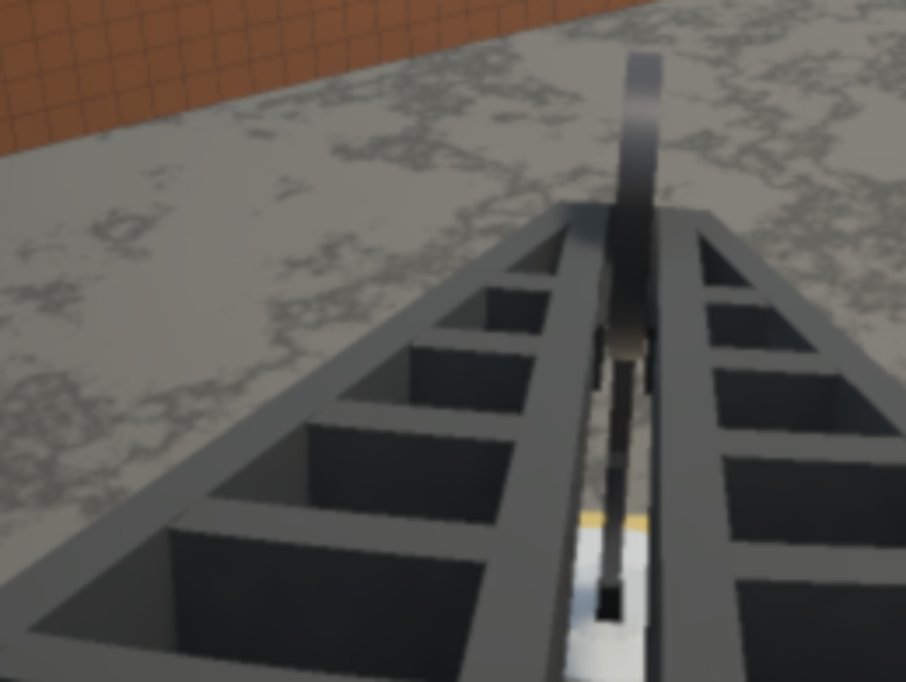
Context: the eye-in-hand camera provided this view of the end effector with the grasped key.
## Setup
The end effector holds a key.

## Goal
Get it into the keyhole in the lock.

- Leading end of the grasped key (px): (610, 580)
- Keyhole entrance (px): (610, 600)
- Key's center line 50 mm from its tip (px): (641, 115)
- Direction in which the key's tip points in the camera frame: [-0.08, 0.97, 0.24]
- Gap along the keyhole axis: 3.3 mm
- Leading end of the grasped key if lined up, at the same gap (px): (612, 577)
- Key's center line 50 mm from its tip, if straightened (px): (651, 139)
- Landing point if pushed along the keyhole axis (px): (608, 604)
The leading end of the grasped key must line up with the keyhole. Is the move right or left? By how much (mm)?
Right, 0.2 mm
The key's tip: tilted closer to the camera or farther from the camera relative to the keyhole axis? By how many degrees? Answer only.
Closer, 7°
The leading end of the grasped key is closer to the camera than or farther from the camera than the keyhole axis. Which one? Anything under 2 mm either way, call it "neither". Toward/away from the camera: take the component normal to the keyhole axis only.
neither
